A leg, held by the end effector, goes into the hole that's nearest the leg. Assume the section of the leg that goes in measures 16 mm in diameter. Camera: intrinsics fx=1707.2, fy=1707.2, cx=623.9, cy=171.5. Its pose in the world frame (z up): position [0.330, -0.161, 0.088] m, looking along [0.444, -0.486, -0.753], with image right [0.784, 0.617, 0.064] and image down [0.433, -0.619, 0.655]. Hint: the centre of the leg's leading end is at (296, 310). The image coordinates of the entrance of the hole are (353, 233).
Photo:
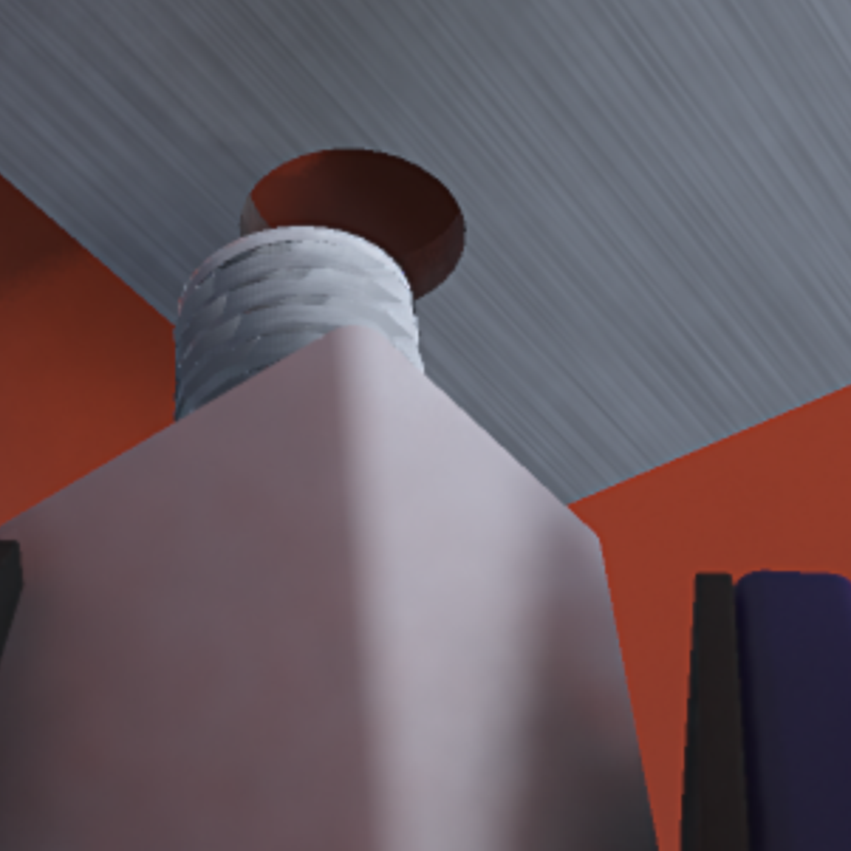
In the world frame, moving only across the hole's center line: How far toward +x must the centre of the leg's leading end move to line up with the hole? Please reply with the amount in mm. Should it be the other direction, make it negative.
5
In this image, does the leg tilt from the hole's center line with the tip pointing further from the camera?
yes
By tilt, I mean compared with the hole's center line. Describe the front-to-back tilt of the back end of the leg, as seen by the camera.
Leaning toward the camera
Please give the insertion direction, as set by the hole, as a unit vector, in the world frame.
[0.00, 0.00, -1.00]
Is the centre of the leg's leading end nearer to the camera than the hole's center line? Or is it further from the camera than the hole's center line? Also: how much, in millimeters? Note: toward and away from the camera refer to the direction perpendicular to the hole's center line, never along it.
nearer, 4 mm
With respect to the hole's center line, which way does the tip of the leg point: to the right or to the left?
left
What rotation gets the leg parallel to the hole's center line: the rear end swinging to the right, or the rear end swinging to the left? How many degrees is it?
left, 7°
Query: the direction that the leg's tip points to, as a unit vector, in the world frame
[-0.08, -0.10, -0.99]
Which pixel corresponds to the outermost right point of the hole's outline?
(465, 243)
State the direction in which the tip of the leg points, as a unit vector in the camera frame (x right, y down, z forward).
[-0.19, -0.62, 0.76]
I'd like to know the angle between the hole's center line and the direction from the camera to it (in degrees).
43°
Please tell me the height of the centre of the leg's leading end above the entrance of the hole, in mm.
12 mm
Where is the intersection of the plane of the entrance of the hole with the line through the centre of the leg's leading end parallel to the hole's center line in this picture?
(309, 192)
